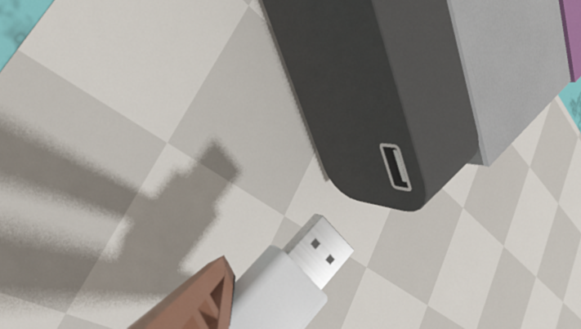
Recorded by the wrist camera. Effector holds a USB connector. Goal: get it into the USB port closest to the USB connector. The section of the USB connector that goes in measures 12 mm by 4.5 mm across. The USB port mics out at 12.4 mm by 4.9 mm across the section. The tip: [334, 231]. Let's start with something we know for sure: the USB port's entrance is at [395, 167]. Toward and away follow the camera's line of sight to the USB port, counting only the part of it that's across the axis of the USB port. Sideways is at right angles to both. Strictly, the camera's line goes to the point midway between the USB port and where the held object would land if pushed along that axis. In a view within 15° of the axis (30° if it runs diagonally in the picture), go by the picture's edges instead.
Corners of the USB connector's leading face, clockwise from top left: [314, 212], [322, 214], [355, 250], [346, 247]
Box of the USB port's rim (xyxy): [382, 146, 409, 188]
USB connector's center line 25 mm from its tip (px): [259, 317]
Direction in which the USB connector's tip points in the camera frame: [0.66, -0.68, 0.33]
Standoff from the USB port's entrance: 26.6 mm
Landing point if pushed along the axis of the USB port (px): [401, 172]
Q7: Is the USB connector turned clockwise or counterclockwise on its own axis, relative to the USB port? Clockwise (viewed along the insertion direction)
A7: Counterclockwise
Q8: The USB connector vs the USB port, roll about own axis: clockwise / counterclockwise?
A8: Counterclockwise
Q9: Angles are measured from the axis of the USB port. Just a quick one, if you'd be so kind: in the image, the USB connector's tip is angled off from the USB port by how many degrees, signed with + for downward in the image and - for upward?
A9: -7°
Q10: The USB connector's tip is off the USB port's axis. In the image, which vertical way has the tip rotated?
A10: Up
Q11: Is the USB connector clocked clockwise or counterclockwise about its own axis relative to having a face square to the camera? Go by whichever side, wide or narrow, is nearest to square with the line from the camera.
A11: Clockwise
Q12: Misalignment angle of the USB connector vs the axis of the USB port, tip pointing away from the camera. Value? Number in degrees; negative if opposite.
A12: -17
